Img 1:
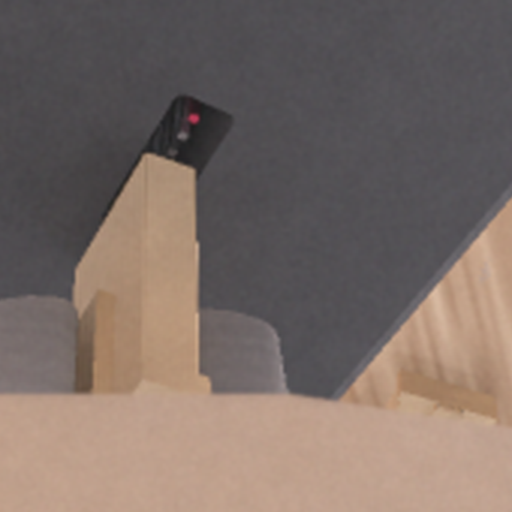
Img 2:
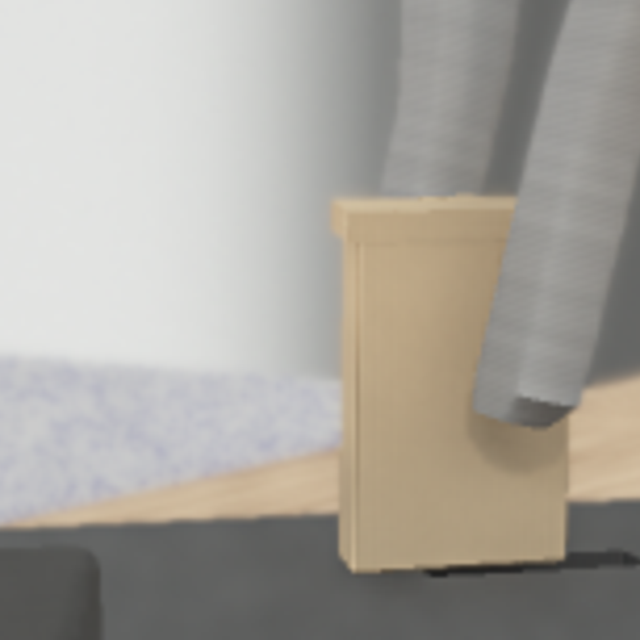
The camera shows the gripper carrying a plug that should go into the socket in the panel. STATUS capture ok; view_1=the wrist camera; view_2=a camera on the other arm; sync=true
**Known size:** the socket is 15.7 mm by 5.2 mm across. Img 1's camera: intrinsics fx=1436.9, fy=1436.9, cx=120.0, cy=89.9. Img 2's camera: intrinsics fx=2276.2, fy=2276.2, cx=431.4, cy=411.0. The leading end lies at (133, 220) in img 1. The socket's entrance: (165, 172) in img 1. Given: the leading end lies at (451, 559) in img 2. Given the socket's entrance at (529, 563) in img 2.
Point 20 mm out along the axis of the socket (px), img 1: (137, 349)
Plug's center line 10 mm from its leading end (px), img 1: (131, 308)
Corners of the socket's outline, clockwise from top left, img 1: (178, 91), (238, 117), (152, 247), (96, 223)
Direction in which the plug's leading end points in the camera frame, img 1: [0.03, -0.62, 0.79]
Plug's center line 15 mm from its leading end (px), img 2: (457, 343)
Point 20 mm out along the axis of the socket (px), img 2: (531, 272)
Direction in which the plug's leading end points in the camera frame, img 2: [-0.02, 0.97, 0.24]
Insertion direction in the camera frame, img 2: [0.00, 0.99, 0.14]
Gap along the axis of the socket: 0.6 mm
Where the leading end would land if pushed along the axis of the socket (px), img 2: (451, 566)
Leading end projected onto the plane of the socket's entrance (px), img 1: (134, 216)

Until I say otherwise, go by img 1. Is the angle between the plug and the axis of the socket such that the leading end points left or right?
Left

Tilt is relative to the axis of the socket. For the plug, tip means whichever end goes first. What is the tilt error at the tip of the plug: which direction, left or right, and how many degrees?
Left, 6°

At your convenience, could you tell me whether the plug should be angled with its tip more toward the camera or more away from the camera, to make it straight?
Away

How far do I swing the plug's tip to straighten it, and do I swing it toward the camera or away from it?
2°, away from the camera

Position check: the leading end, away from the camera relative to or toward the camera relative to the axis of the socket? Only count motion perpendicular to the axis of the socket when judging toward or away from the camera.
Away

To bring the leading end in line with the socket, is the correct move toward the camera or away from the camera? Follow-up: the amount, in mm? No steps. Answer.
5.2 mm toward

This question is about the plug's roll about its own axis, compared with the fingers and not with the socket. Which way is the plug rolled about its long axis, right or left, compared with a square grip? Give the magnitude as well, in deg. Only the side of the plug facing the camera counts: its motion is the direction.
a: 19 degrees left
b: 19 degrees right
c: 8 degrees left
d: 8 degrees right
b

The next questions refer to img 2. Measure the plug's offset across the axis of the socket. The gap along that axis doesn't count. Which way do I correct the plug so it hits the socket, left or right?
right

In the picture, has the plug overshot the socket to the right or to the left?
It has overshot to the left.
